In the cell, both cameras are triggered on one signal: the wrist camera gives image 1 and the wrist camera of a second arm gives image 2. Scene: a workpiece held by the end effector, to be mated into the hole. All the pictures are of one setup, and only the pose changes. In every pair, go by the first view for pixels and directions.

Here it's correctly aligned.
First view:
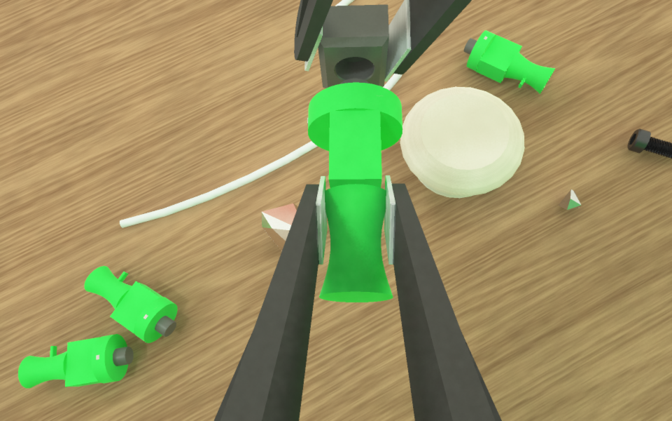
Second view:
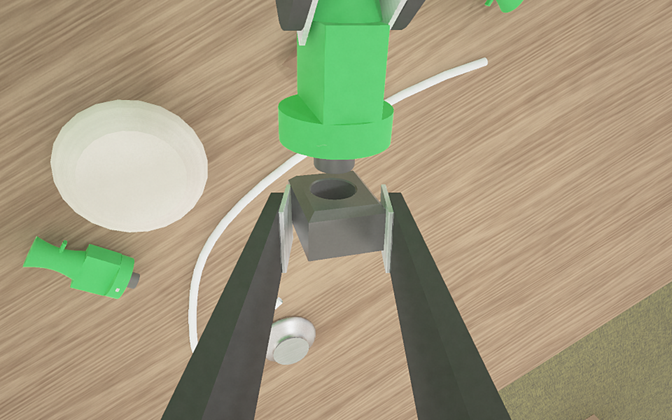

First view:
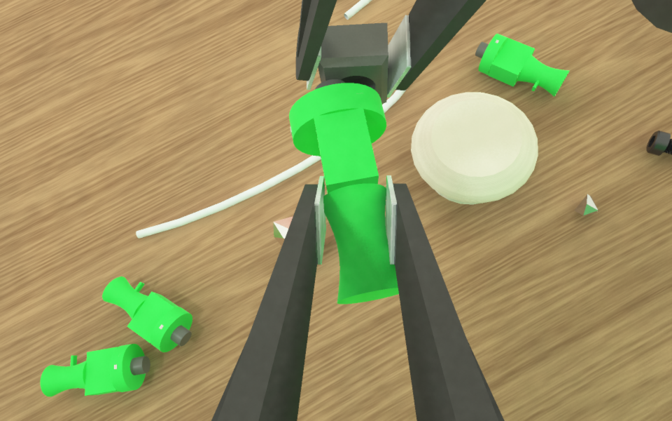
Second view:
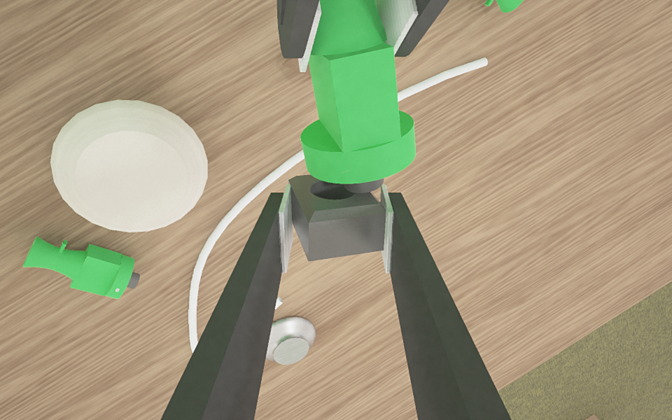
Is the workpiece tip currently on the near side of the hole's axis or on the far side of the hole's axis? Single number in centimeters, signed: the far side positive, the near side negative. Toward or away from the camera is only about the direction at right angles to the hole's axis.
-0.3

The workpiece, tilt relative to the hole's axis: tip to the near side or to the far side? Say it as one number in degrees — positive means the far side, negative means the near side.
-1

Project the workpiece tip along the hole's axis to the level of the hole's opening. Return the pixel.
(330, 83)

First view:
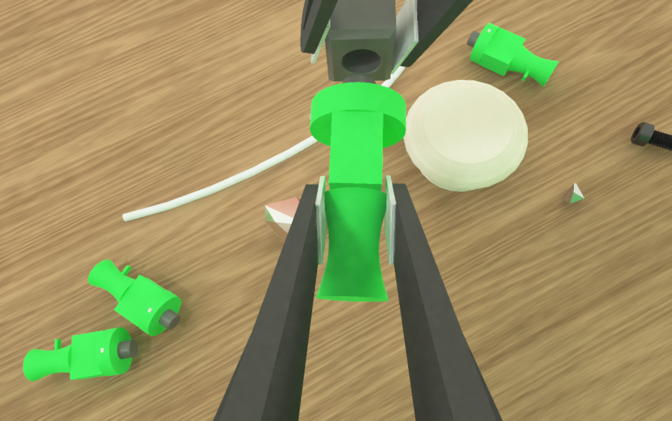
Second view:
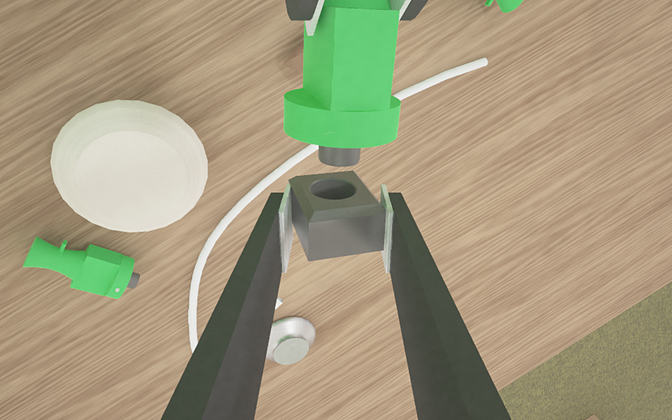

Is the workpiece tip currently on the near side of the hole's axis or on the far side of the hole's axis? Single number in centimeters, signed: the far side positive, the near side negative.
-0.2

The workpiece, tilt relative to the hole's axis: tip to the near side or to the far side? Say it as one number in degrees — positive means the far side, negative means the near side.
-3

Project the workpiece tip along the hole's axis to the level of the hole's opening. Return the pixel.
(358, 59)

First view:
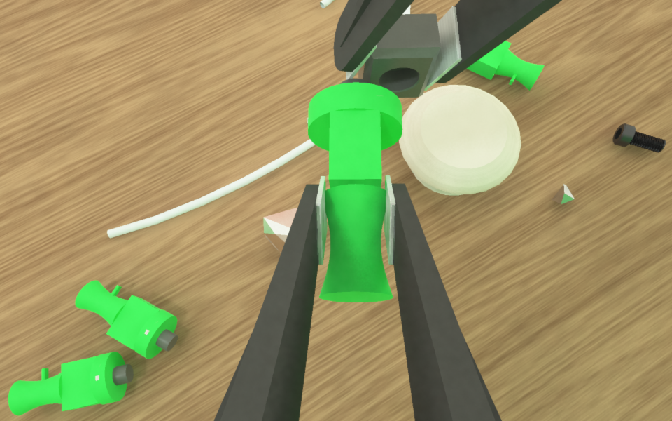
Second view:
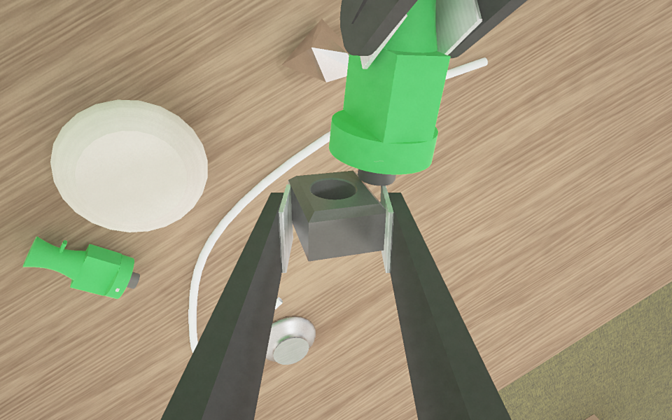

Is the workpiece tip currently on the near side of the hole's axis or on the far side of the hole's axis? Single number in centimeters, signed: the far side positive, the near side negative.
0.1

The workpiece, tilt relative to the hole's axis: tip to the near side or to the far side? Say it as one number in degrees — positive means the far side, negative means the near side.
2

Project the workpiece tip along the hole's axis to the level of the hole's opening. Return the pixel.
(354, 86)

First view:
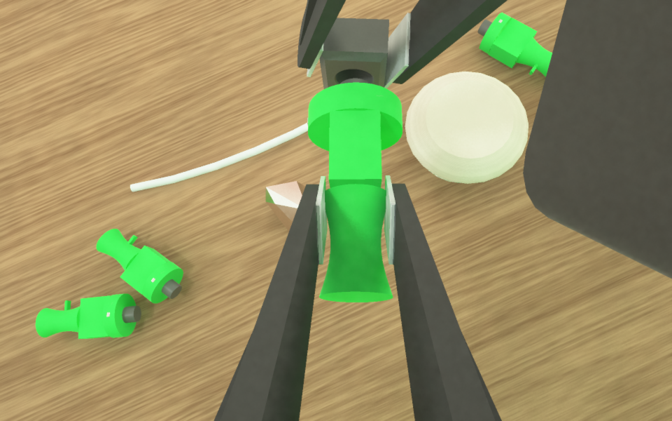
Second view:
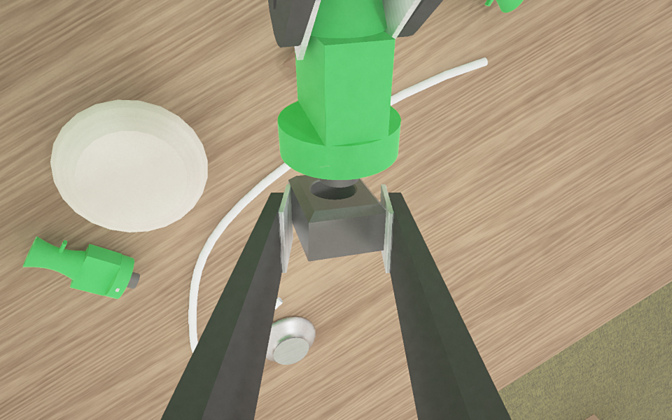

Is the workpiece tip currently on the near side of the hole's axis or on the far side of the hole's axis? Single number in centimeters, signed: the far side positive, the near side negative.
-0.8

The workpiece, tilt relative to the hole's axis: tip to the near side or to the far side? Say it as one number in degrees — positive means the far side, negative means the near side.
6

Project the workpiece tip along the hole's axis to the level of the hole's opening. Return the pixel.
(356, 69)

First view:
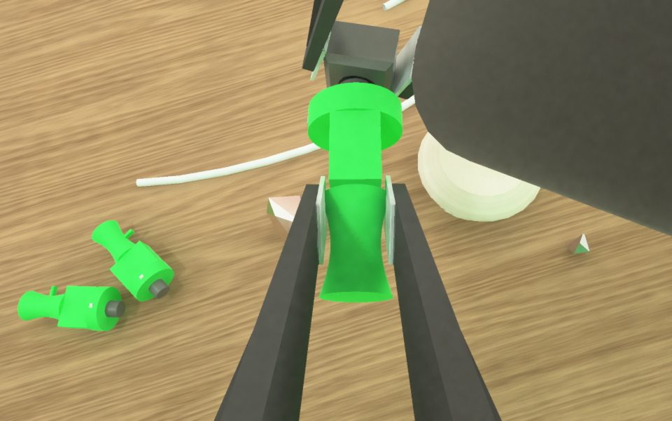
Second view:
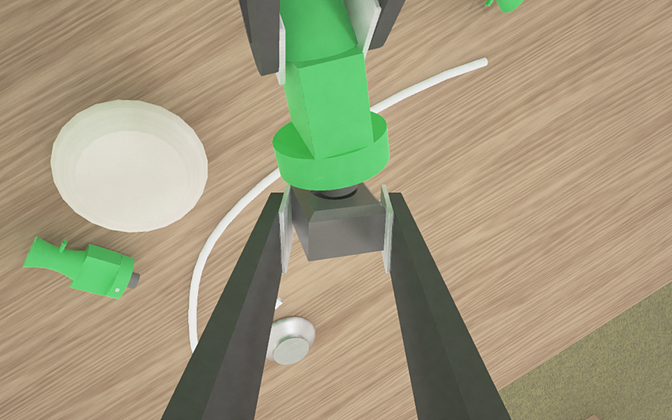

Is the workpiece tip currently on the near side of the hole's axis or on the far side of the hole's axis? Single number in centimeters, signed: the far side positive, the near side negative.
-0.2

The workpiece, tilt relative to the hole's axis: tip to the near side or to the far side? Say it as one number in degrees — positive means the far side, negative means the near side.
3

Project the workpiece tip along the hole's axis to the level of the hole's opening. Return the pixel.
(355, 83)
